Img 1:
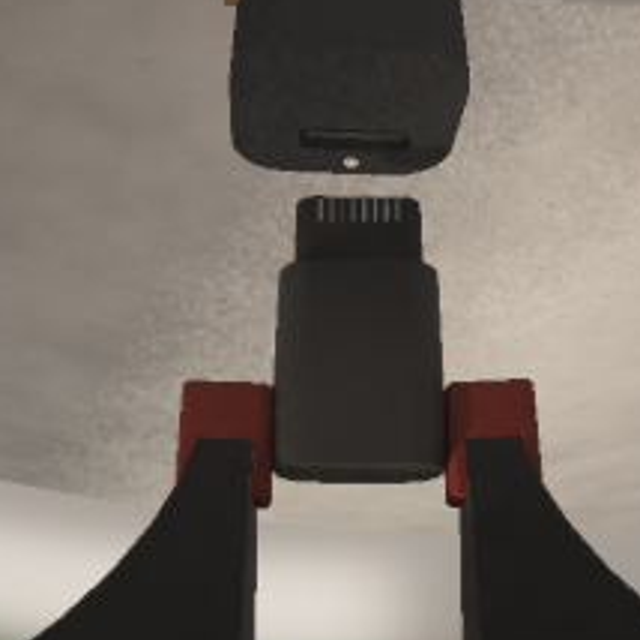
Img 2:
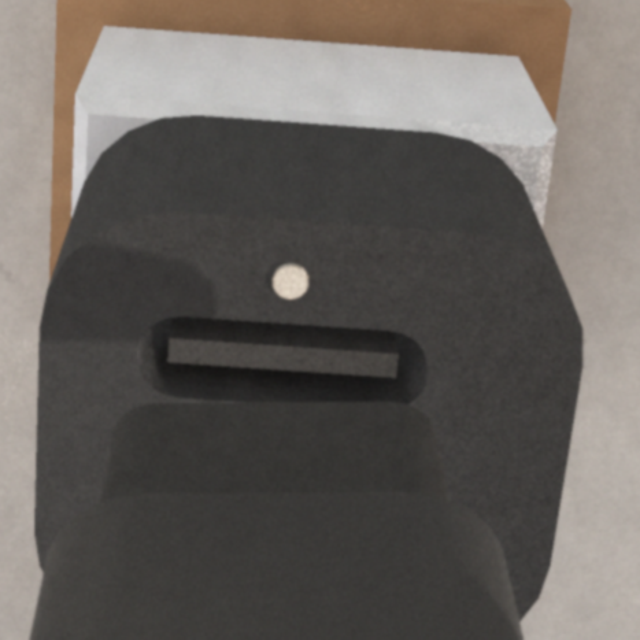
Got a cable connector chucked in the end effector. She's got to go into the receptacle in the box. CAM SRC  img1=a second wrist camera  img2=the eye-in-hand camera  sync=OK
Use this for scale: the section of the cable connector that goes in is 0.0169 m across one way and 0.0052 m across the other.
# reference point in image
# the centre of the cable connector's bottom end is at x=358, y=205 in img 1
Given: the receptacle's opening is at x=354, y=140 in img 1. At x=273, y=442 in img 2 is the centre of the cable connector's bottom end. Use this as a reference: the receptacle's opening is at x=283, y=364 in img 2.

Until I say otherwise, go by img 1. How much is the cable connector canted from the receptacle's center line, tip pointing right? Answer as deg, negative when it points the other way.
+0.5
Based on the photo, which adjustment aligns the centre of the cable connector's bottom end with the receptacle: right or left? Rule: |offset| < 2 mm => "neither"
neither
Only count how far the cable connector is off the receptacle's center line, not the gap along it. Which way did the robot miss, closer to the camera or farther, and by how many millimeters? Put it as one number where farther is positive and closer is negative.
+0.9 mm
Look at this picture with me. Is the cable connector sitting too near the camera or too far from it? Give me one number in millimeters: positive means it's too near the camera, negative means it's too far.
-0.9 mm
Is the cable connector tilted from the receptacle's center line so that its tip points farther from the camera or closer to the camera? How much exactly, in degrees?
Farther, 2.5°
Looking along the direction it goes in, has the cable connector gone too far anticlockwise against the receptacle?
Yes
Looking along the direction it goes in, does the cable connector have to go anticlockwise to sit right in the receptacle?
No
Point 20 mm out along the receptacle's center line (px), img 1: x=355, y=267
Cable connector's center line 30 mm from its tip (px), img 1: x=358, y=414
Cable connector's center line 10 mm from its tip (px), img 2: x=275, y=566
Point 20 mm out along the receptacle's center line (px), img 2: x=284, y=573
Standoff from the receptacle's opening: 10.1 mm
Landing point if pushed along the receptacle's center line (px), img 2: x=274, y=350
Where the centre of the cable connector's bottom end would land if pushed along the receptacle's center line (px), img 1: x=358, y=143
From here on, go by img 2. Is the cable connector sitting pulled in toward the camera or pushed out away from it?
Pulled in toward the camera, 0.9 mm.
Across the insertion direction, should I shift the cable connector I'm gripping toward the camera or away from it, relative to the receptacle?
I should shift it away from the camera.
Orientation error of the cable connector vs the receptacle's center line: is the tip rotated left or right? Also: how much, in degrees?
Left, 0.6°
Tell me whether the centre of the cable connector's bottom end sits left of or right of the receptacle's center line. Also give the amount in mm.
Left, 0.5 mm
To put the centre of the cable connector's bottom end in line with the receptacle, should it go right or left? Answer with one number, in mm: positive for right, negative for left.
+0.5
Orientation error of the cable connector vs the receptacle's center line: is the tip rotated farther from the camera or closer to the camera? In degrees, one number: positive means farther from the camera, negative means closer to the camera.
-2.4
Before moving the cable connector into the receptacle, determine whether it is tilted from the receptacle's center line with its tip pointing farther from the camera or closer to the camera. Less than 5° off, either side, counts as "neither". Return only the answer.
neither
